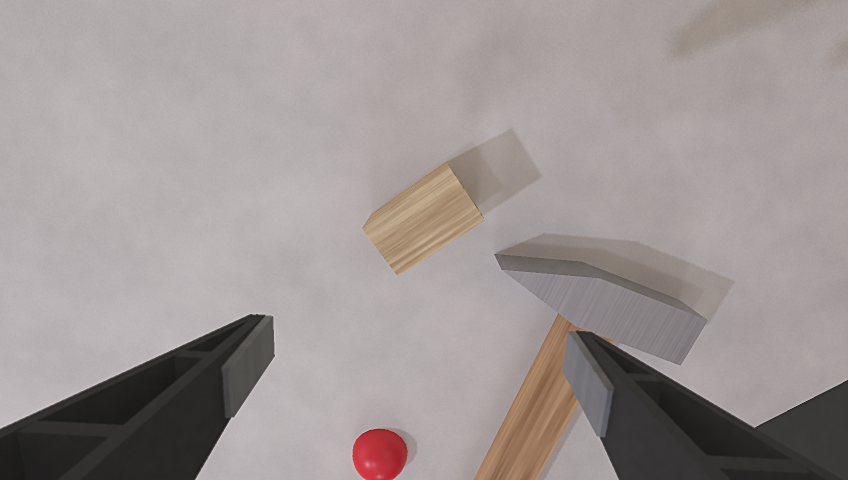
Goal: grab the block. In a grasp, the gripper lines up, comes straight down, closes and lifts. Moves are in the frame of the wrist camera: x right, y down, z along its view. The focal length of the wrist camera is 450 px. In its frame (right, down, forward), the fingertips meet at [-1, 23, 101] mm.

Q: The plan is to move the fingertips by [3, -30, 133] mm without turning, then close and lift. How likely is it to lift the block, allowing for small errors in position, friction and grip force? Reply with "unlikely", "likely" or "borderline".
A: borderline
